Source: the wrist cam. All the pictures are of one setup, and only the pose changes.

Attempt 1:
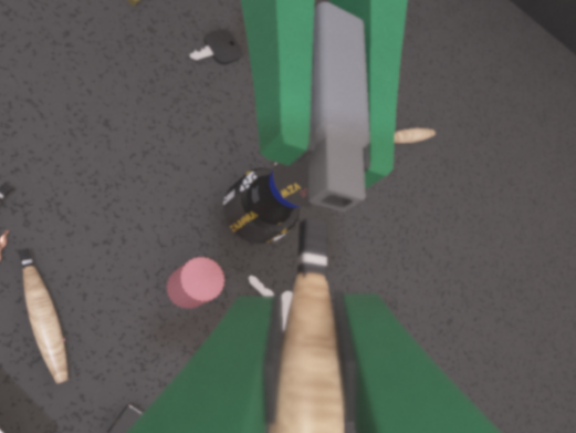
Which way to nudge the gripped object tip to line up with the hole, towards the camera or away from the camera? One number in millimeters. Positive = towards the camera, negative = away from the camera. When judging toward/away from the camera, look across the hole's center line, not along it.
-4
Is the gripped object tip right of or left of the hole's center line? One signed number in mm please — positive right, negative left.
-4
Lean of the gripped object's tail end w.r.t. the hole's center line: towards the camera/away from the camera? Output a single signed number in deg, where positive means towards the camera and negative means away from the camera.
0
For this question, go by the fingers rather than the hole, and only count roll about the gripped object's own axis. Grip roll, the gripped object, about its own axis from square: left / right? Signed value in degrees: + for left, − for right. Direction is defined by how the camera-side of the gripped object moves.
-26
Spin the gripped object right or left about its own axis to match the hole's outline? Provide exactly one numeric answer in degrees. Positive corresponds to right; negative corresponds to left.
6
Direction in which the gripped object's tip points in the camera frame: [0.01, -0.94, 0.35]
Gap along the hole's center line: 6 mm

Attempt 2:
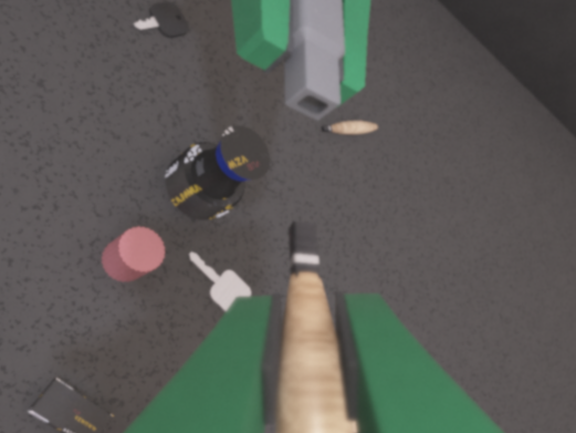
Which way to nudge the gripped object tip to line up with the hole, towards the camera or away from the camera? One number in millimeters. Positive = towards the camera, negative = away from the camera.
3
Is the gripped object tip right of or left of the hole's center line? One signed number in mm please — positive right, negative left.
-3
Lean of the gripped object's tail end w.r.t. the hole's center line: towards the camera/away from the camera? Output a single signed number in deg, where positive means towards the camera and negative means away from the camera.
5
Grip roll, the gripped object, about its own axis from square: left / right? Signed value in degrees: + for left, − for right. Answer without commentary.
-20
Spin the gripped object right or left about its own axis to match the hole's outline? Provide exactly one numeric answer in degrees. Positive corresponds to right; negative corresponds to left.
19
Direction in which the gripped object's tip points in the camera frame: [-0.08, -0.90, 0.43]
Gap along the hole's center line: 24 mm

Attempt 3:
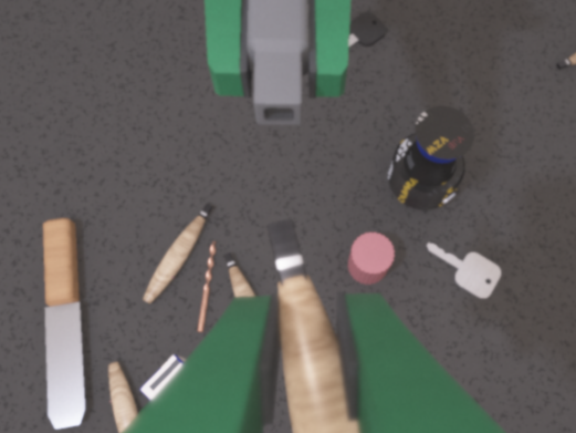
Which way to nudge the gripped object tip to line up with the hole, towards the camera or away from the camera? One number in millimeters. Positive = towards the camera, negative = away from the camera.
2
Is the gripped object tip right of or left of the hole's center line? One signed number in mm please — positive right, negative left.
0
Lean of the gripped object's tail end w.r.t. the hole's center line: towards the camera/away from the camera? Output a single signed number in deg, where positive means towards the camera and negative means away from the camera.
-8
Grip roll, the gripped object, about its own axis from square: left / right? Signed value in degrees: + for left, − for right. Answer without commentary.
-1
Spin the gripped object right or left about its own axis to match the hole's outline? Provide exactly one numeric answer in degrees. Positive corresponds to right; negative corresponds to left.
1
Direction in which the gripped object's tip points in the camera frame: [-0.26, -0.95, 0.18]
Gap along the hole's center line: 21 mm

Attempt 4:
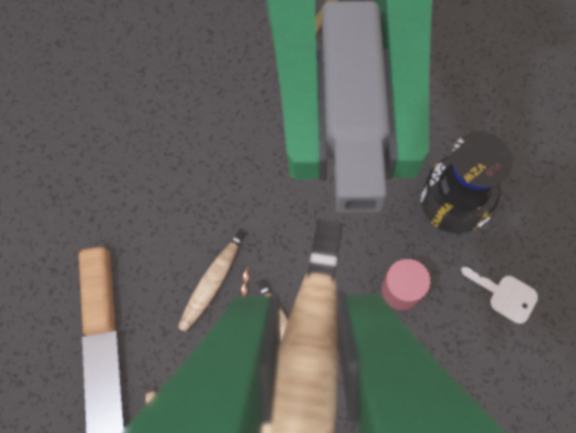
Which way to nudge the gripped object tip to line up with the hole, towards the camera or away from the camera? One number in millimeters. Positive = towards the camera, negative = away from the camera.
0
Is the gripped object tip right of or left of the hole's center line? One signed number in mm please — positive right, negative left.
-6
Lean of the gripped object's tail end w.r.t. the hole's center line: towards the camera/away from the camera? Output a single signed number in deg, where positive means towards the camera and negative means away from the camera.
1
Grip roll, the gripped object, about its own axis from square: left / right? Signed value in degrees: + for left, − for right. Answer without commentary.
0
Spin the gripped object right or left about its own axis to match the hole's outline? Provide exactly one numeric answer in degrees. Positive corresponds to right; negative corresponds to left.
-1
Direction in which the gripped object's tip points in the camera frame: [0.15, -0.93, 0.34]
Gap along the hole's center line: 3 mm

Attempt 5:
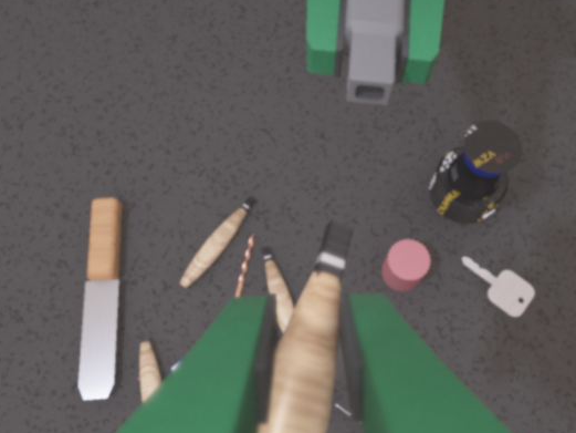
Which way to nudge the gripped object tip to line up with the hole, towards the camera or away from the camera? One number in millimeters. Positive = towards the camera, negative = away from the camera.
4
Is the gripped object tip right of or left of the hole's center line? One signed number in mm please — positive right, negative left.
-4
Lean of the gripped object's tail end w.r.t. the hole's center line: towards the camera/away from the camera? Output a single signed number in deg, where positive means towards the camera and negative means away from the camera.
2
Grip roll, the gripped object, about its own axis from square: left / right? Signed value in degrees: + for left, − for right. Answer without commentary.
-19
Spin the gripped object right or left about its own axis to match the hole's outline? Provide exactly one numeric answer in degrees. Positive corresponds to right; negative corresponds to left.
-18
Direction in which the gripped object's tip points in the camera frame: [0.22, -0.89, 0.40]
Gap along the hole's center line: 28 mm

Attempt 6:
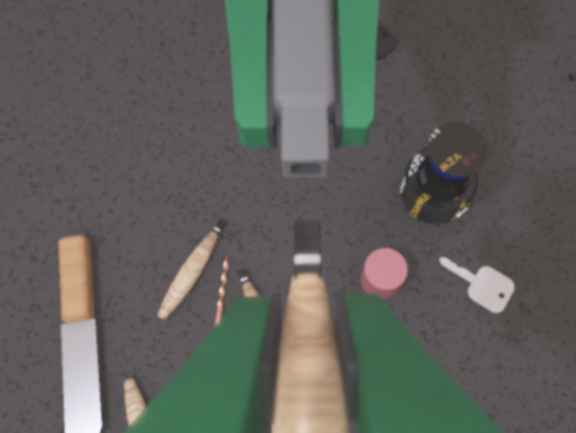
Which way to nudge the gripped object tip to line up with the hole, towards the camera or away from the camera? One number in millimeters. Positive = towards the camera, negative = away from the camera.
0
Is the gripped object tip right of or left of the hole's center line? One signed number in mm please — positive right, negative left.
0
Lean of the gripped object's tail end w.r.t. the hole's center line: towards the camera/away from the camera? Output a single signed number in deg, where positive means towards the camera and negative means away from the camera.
0
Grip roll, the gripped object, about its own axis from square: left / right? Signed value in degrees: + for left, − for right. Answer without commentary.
0
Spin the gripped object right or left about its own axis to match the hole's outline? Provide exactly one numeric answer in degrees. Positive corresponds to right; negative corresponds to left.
0
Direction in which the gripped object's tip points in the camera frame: [-0.04, -0.94, 0.34]
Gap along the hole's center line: 11 mm

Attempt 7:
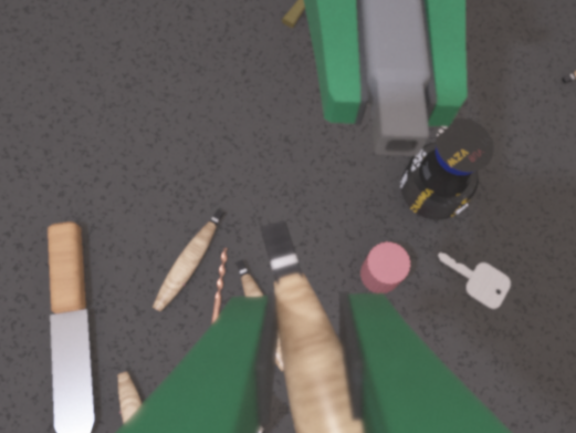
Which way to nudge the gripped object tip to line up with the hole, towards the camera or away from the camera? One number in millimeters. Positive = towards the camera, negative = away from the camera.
2
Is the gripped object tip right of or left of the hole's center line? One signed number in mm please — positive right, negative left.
-24
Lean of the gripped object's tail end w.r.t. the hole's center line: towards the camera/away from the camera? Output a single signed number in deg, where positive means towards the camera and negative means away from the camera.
-2
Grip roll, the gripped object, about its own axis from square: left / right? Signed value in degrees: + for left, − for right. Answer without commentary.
0
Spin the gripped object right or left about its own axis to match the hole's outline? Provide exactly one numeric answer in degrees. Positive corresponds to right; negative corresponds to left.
4
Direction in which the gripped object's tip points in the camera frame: [-0.31, -0.90, 0.30]
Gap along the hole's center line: 14 mm

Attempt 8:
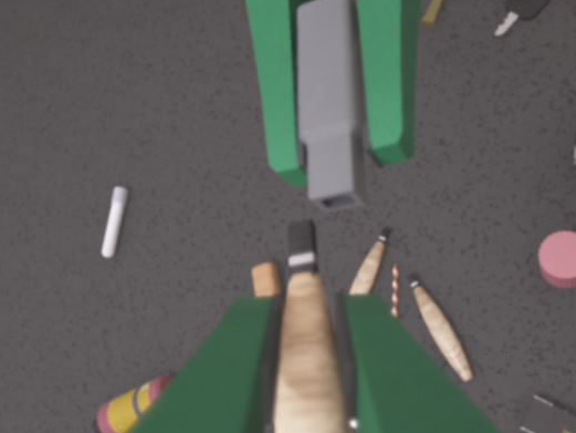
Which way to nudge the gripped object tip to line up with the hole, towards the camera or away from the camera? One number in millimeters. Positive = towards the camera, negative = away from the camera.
3
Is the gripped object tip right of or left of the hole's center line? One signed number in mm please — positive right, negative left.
-7
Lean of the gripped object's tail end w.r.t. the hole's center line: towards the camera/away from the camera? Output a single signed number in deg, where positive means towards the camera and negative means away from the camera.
3
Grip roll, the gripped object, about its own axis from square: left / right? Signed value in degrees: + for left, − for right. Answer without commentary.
20
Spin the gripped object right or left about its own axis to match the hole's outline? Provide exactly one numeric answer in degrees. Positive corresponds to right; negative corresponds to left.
-5
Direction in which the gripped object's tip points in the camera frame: [-0.08, -0.92, 0.39]
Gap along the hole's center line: 3 mm
